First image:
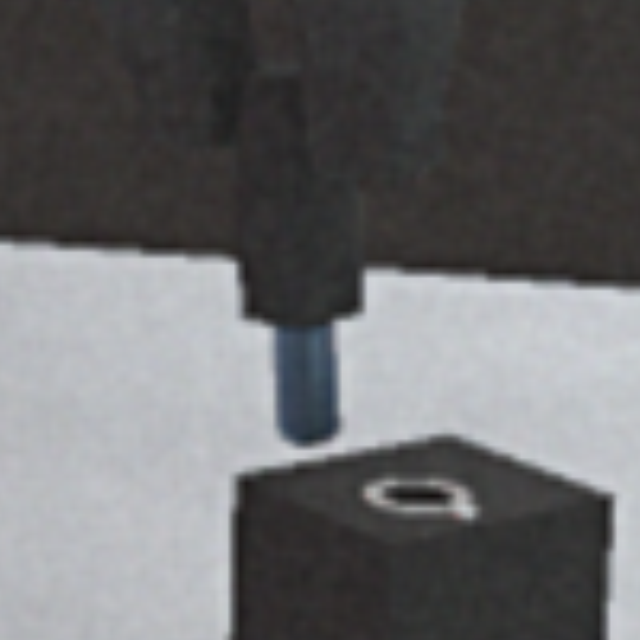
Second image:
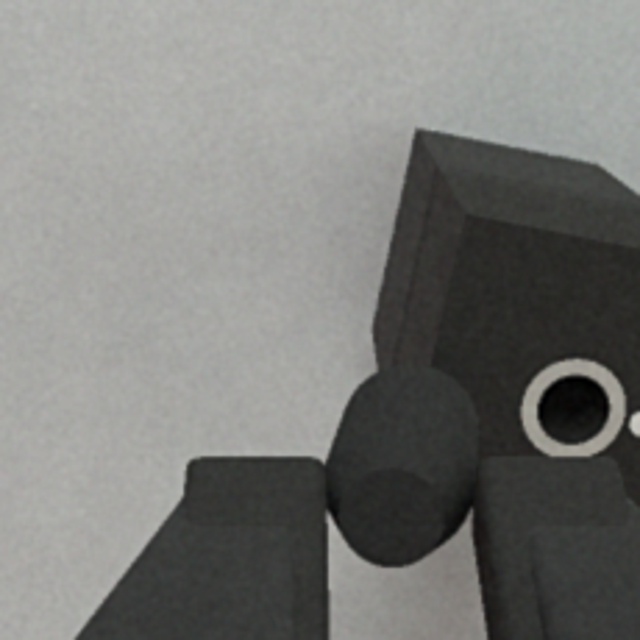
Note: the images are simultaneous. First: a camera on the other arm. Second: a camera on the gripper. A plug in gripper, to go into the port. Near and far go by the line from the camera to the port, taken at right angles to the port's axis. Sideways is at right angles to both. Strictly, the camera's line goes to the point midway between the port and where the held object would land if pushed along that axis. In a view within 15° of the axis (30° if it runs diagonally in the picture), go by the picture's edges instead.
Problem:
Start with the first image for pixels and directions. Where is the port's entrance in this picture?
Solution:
[417, 495]
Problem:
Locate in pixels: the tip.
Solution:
[309, 441]
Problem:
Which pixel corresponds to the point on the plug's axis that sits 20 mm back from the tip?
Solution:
[297, 208]
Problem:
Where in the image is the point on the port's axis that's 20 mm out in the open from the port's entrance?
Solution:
[428, 255]
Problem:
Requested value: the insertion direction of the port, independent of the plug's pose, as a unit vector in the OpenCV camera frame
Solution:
[-0.03, 0.97, 0.24]
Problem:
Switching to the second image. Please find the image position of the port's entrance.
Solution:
[573, 409]
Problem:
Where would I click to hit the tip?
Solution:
[417, 394]
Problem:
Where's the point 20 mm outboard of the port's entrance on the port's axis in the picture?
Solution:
[614, 482]
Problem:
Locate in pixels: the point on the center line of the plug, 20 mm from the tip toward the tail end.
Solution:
[402, 465]
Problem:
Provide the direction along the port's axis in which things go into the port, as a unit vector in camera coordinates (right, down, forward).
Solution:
[0.03, -0.36, 0.93]
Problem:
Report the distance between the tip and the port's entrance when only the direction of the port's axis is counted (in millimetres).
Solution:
1.3
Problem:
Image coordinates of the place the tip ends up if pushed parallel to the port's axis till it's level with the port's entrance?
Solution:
[416, 391]
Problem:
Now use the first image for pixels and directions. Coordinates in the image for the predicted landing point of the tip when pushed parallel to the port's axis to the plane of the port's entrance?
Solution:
[309, 456]
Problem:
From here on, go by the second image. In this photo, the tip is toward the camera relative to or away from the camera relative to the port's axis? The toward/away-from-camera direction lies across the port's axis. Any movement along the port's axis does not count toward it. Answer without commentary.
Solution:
Toward
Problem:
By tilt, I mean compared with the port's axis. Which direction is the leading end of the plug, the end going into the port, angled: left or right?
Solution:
right
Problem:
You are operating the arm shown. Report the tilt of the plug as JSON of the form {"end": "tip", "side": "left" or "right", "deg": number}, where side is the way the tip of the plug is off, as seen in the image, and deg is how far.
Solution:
{"end": "tip", "side": "right", "deg": 6}
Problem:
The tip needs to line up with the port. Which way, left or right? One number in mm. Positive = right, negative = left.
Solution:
11.5
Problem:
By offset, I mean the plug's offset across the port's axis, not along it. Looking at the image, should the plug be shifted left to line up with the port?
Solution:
No
